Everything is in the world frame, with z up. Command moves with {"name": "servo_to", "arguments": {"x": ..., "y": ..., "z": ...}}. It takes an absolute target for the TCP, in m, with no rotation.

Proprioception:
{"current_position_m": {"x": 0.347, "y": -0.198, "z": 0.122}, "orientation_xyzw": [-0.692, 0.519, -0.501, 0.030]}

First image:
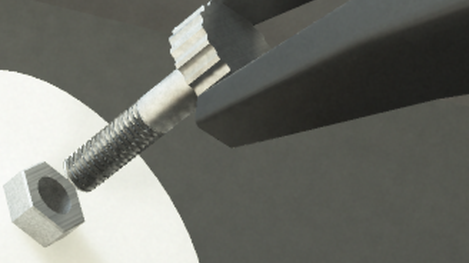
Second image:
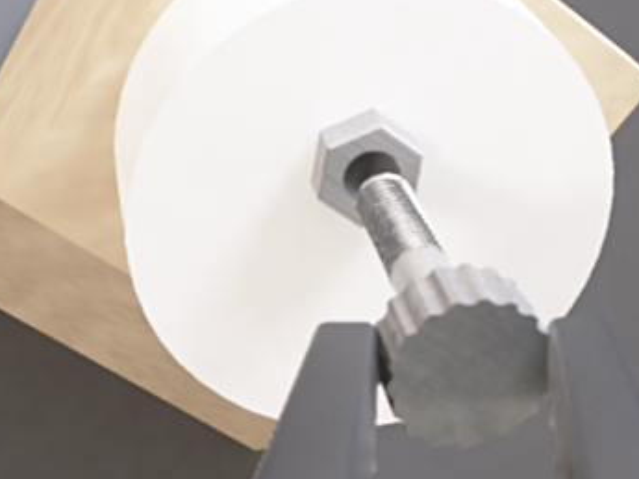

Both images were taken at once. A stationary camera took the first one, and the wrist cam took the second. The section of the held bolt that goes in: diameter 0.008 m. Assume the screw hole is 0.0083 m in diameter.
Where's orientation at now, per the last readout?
[-0.692, 0.519, -0.501, 0.030]
